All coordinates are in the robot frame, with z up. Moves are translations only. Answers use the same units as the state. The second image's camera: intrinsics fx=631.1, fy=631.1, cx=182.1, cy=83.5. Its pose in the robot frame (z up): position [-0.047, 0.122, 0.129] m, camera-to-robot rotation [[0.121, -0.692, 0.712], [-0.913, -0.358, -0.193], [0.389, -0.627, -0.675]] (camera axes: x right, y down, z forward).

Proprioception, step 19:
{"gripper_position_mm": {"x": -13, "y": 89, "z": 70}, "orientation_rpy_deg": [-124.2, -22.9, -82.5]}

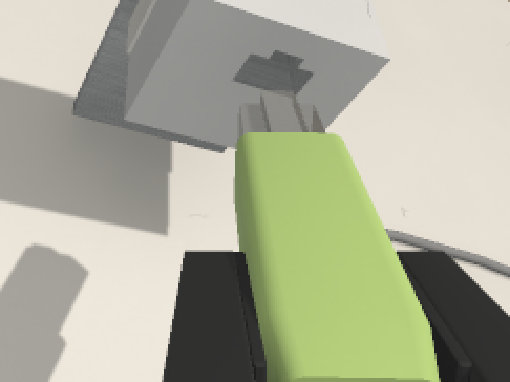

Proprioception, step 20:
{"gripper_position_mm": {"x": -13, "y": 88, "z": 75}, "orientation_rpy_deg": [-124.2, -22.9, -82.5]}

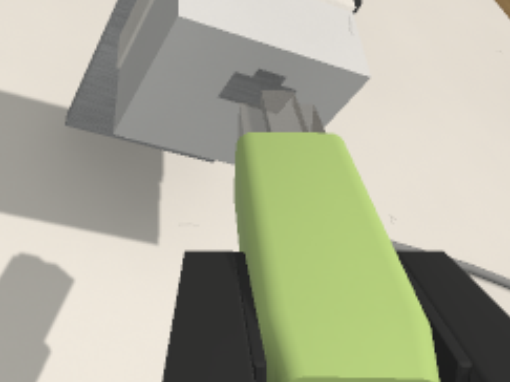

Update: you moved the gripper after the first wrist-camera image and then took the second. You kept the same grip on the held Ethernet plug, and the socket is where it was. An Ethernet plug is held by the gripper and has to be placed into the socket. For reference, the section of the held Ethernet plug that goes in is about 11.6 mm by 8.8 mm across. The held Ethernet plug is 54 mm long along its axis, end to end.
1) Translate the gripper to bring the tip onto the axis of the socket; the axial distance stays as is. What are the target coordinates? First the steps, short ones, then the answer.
Now at {"x": -13, "y": 88, "z": 75}
Move by {"x": 0, "y": 0, "z": -5}
x: -13 + 0 = -13
y: 88 + 0 = 88
z: 75 - 5 = 70
Answer: {"x": -13, "y": 88, "z": 70}
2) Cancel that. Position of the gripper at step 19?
{"x": -13, "y": 89, "z": 70}
